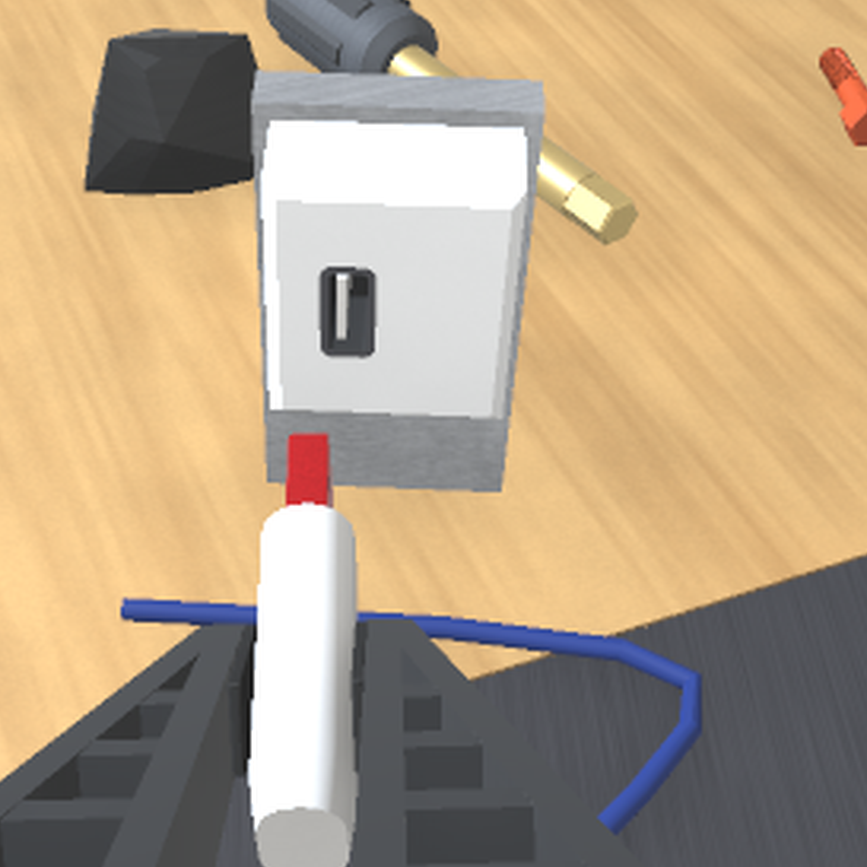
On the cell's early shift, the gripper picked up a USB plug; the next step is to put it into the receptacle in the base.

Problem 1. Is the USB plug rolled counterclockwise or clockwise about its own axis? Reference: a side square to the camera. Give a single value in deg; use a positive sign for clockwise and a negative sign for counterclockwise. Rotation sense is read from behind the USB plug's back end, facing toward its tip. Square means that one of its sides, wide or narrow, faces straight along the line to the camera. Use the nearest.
-5
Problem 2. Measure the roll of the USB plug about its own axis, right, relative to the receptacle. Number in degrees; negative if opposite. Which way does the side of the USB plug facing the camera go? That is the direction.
-3
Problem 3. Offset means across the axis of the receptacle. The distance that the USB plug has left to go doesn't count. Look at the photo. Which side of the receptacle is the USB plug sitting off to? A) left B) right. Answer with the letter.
A
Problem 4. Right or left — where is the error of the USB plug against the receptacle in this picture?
Left
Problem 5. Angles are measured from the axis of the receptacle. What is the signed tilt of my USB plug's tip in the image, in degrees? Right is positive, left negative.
-3°
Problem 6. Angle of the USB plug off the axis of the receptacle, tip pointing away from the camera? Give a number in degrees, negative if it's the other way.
1
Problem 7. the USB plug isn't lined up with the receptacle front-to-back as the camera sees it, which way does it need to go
back, away from the camera
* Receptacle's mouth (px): [347, 313]
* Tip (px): [311, 471]
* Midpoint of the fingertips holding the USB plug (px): [308, 664]
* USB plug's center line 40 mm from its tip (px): [304, 758]
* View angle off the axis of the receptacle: 38°
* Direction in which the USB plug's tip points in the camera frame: [0.00, -0.72, 0.69]
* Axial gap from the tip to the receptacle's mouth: 36 mm
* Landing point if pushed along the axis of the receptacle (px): [330, 277]
